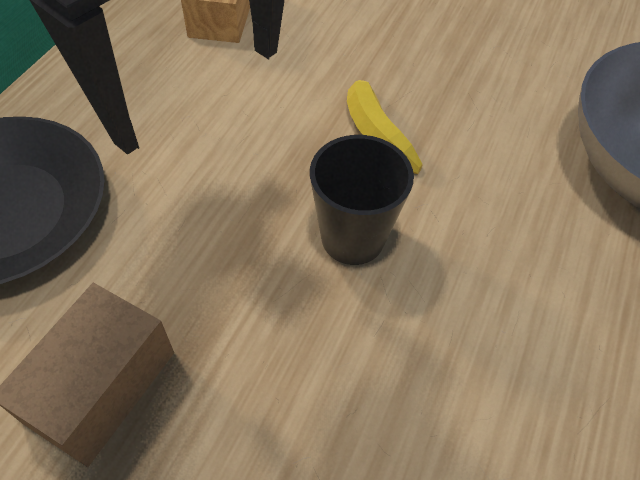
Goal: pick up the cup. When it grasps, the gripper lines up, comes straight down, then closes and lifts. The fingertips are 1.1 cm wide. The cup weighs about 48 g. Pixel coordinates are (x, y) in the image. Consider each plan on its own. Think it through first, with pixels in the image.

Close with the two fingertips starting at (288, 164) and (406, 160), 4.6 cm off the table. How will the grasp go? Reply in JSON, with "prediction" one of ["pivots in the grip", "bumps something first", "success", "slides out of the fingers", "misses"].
Way in: clear.
The fingers overlap it by 3.0 cm from their tips.
They meet a corner or a slope.
That's too steep for friction to hold.
Answer: {"prediction": "slides out of the fingers"}

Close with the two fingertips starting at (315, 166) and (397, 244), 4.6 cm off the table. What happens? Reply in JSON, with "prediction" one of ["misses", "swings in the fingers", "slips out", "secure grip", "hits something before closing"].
Way in: clear.
The fingers overlap it by 3.1 cm from their tips.
Width at the pads: 6.5 cm
Once gripped, the pads press on it head-on.
Weight: about 48 g
Center of mass: (356, 209), 0.3 cm horizontally from the middle of where it's gripped
The pads can hold that.
Answer: {"prediction": "secure grip"}

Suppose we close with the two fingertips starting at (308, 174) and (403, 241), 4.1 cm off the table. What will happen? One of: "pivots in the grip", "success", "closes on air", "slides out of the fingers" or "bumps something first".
Way in: clear.
The fingers overlap it by 3.5 cm from their tips.
Width at the pads: 6.6 cm
Once gripped, the pads press on it head-on.
Weight: about 48 g
Center of mass: (356, 209), 0.3 cm horizontally from the middle of where it's gripped
The pads can hold that.
Answer: success

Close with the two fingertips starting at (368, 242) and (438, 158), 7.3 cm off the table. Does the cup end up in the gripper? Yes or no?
Way in: clear.
The fingers overlap it by 0.3 cm from their tips.
They meet a corner or a slope.
That's too steep for friction to hold.
Answer: No

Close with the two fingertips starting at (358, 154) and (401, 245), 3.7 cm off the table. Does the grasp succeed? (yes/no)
Way in: clear.
The fingers overlap it by 4.0 cm from their tips.
Width at the pads: 6.0 cm
Once gripped, the pads press on it about 20° from head-on.
Weight: about 48 g
Center of mass: (356, 209), 1.9 cm horizontally from the middle of where it's gripped
The pads can hold that.
Answer: yes

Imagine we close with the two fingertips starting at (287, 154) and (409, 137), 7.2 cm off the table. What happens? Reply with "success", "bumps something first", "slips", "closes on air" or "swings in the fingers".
Way in: clear.
The fingers overlap it by 0.4 cm from their tips.
They meet a corner or a slope.
That's too steep for friction to hold.
Answer: slips

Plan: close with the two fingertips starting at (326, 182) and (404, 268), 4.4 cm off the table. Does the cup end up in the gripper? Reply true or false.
Way in: a finger hits the cup at (321, 154).
Answer: false
